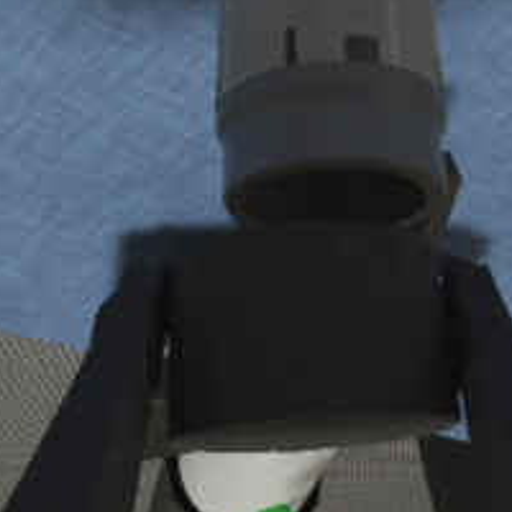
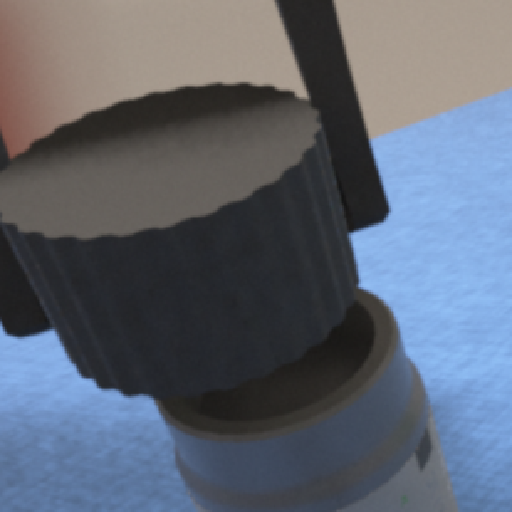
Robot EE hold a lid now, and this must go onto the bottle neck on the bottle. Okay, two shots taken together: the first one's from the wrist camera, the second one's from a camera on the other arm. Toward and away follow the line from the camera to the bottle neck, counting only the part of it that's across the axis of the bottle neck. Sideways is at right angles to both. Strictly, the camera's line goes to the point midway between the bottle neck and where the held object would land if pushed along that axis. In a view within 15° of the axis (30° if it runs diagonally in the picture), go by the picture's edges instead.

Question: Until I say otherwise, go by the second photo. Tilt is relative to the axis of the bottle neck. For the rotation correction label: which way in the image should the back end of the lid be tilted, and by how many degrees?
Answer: Left, 2°
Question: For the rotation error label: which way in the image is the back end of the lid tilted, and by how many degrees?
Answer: Right, 2°
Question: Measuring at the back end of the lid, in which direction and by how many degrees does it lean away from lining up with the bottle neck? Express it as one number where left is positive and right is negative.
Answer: -2°
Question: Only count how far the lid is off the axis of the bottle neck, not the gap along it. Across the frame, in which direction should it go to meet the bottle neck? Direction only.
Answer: right
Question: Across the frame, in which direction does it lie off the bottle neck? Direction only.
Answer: left
